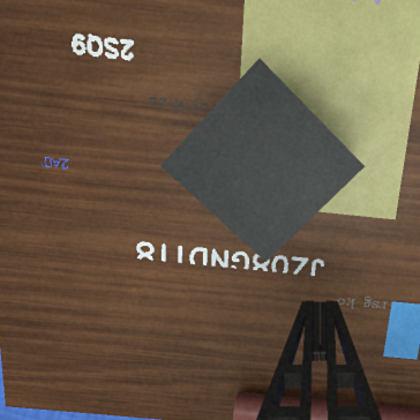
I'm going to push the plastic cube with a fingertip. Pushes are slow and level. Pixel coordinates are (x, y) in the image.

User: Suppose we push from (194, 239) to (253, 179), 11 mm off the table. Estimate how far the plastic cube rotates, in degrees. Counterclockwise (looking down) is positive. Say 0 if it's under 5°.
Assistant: 0
